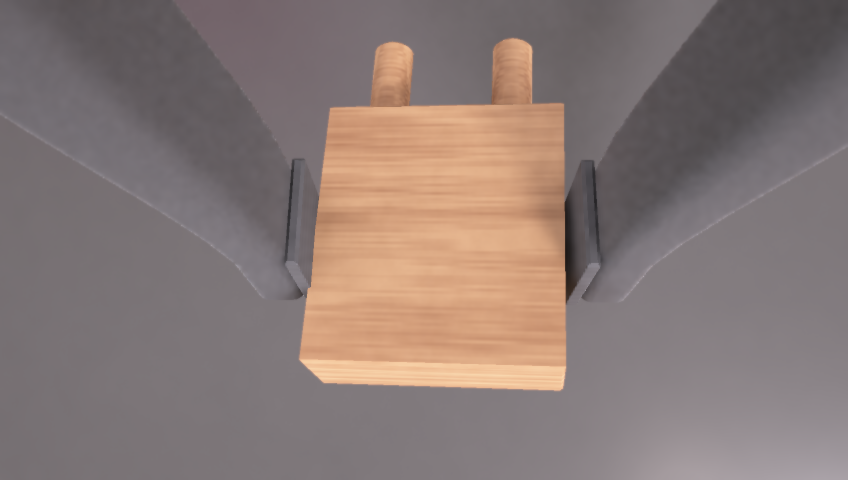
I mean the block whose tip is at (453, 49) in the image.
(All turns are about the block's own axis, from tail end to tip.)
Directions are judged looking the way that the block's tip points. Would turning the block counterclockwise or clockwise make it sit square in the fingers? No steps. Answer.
Clockwise
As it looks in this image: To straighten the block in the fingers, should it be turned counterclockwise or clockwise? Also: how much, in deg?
Clockwise, 6 degrees
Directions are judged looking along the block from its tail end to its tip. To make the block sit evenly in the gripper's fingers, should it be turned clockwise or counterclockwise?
Clockwise
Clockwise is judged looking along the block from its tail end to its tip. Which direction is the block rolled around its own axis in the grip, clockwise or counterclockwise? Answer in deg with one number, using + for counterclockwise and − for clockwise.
6
